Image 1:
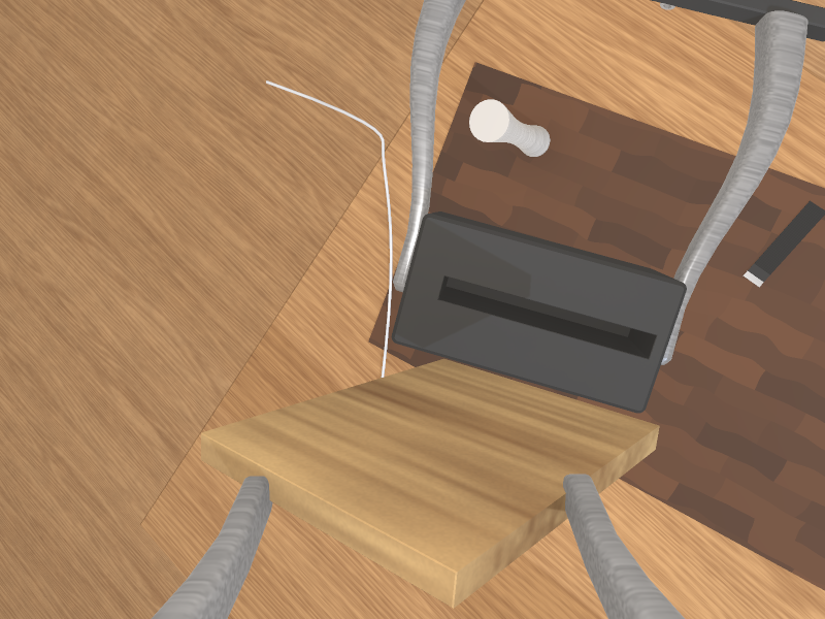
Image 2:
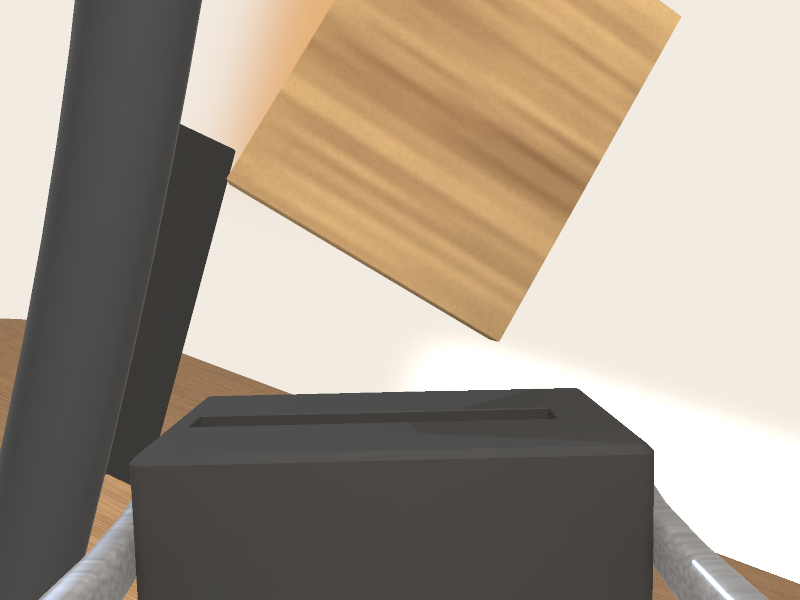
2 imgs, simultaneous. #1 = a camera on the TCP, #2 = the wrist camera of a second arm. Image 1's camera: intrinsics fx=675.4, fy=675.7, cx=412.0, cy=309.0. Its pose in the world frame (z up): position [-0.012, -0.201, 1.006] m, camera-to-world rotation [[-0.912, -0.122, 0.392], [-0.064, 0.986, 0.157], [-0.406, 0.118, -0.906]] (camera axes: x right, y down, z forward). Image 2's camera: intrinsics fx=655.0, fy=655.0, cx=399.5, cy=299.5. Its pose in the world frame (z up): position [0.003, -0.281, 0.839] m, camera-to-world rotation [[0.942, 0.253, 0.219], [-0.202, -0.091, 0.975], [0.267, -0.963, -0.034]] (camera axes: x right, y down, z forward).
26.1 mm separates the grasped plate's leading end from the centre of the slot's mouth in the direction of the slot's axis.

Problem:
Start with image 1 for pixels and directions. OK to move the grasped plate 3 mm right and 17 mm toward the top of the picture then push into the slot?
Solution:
No. Swing the grasped plate's back end 32.5 degrees right, pivoting on its leading end. Twist it 9.0 degrees clockwise, as seen from its back end. Then make that move, and push it straight in.

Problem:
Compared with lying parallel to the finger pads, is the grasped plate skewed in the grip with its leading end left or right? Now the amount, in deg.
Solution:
38.8 degrees right

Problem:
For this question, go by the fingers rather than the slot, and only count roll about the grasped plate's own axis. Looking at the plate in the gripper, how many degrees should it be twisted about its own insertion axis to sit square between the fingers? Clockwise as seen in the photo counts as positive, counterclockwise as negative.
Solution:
-6.6°

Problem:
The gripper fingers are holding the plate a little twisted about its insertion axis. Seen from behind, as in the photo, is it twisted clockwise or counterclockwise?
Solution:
Clockwise

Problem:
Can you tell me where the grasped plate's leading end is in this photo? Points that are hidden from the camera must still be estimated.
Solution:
(539, 399)

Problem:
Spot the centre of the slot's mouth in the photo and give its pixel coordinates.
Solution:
(545, 317)

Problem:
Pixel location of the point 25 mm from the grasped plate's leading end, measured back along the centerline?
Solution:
(484, 424)

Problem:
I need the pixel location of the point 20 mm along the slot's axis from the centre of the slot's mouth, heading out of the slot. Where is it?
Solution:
(551, 330)

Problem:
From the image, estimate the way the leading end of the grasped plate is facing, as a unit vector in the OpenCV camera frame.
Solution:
[0.64, -0.13, 0.76]

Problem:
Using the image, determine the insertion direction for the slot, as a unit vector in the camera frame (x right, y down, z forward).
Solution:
[0.12, -0.16, 0.98]

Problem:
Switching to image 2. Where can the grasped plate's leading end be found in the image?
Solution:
(366, 264)

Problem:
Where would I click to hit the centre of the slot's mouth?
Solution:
(374, 417)

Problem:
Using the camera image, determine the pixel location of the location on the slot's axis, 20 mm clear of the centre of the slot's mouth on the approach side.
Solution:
(371, 303)

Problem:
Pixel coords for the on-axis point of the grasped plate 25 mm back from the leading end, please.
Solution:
(428, 156)

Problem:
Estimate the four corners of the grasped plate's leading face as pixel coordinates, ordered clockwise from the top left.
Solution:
(226, 179), (498, 342), (489, 339), (228, 184)

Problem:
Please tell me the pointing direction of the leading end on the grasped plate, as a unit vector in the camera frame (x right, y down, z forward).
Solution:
[-0.50, 0.86, -0.07]

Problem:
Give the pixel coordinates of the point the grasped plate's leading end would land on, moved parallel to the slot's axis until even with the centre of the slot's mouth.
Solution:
(369, 394)

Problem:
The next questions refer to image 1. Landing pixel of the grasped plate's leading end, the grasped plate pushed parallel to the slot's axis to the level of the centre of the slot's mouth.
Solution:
(533, 373)
